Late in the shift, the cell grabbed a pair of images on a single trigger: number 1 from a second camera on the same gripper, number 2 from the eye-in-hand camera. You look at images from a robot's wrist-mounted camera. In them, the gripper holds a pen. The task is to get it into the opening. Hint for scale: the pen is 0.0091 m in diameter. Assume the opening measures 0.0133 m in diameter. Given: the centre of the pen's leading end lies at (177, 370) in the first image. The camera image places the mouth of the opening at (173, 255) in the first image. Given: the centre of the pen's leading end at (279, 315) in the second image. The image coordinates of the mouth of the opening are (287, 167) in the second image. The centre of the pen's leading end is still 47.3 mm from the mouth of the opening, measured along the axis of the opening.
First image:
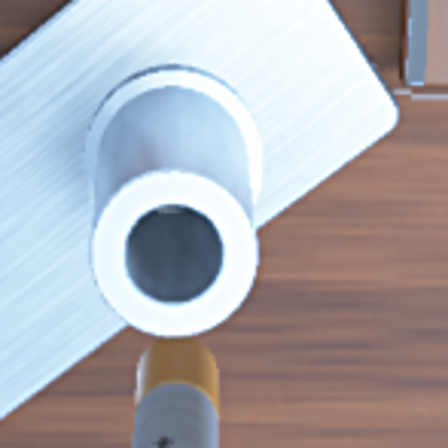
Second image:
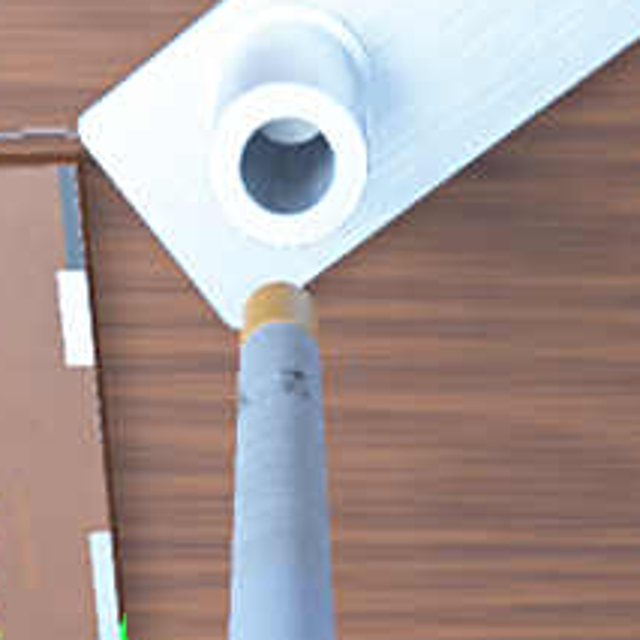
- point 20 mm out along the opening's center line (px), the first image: (173, 312)
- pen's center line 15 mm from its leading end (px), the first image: (175, 425)
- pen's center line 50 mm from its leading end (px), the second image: (281, 496)
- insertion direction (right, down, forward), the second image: [0.01, -0.56, 0.83]
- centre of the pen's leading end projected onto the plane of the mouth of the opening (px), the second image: (284, 195)
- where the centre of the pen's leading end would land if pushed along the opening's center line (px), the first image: (176, 227)

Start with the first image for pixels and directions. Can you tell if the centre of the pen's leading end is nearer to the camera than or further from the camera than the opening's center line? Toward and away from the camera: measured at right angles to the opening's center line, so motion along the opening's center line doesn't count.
nearer

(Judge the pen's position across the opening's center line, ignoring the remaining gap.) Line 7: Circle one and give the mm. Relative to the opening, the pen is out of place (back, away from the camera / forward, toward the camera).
Forward, toward the camera, 4 mm

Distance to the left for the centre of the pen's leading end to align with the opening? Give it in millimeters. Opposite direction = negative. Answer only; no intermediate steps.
0

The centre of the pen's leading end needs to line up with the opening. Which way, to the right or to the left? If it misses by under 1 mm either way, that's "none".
none
